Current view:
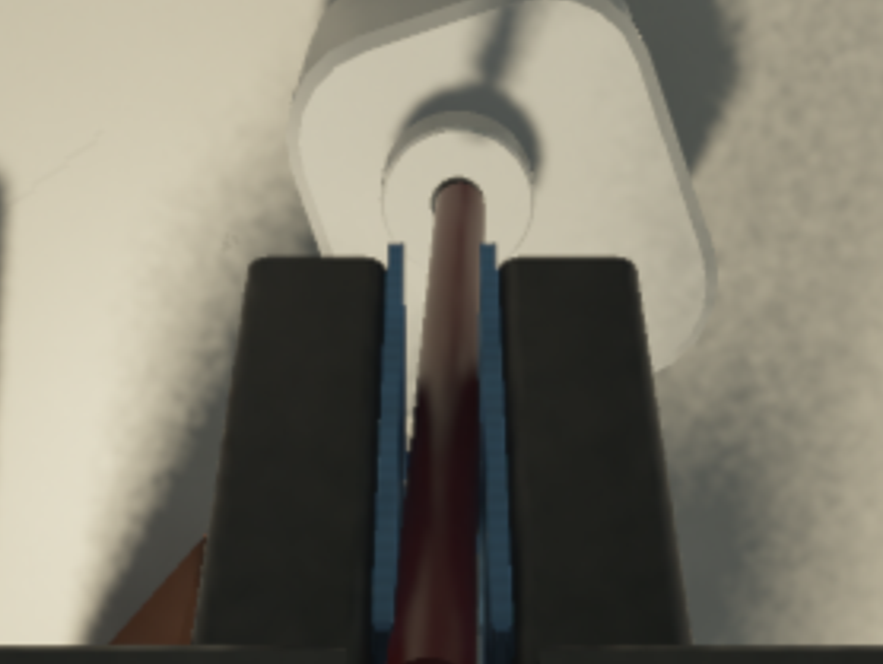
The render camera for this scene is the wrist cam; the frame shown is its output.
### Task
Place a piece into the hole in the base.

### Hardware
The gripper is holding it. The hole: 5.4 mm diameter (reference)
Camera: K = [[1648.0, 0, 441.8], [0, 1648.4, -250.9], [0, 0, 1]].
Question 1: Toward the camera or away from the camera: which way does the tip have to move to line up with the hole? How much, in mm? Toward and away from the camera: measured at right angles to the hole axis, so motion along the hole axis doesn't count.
Away, 3.0 mm
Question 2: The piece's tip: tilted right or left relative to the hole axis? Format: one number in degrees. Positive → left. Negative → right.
-2.0
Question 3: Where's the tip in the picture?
[460, 208]
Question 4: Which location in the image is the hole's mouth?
[457, 203]
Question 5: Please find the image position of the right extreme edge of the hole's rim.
[484, 202]
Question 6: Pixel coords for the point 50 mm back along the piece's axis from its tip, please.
[441, 499]
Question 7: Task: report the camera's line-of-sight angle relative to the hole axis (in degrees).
20.2°
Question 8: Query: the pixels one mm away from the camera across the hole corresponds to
9.9
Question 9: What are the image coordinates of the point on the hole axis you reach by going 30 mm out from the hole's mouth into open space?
[461, 336]
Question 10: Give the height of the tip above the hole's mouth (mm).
9.4 mm
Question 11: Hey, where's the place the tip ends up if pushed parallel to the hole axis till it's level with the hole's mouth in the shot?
[459, 173]
